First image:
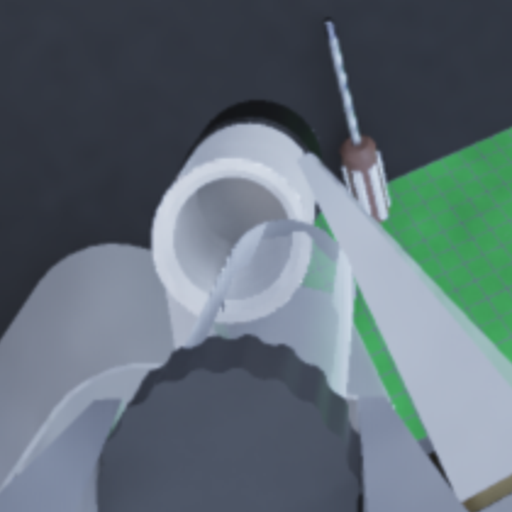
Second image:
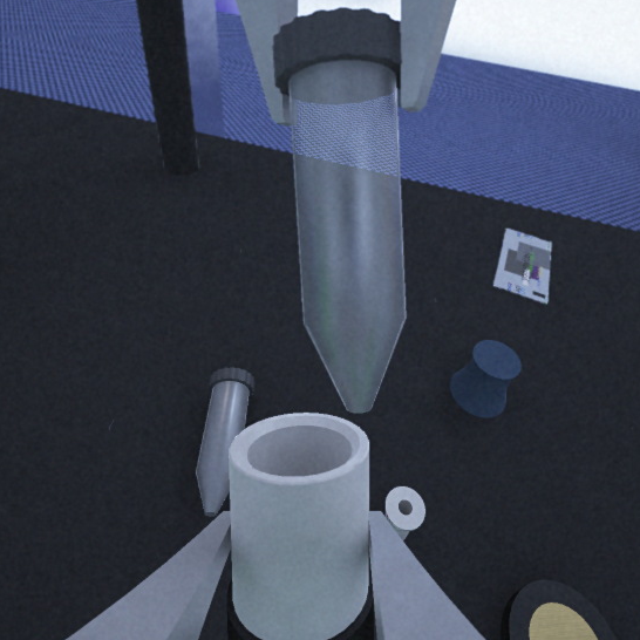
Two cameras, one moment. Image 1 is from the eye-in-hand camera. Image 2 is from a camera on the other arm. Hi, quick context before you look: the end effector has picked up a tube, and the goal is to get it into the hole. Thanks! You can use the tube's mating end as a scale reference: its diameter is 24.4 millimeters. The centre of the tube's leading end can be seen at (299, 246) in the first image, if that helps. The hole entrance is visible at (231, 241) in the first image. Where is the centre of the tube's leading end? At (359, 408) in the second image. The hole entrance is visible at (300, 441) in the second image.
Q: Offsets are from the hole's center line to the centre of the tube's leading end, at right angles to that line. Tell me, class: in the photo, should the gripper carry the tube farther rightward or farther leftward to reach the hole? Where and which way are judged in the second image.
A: It should carry it farther leftward.
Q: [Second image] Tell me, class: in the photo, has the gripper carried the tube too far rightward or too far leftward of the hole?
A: It has carried it too far rightward.
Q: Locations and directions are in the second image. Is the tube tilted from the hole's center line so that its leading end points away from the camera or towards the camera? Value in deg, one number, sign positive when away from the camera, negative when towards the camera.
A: -1
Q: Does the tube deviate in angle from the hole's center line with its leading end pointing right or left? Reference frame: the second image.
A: Right
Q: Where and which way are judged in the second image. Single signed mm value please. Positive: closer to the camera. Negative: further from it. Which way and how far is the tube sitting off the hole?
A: 5.5
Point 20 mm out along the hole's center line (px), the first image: (219, 274)
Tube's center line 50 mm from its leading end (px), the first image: (267, 359)
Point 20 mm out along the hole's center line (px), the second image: (299, 366)
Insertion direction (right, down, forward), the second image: [0.00, 0.99, 0.10]
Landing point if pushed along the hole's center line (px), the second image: (358, 452)
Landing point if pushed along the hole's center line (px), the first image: (301, 228)
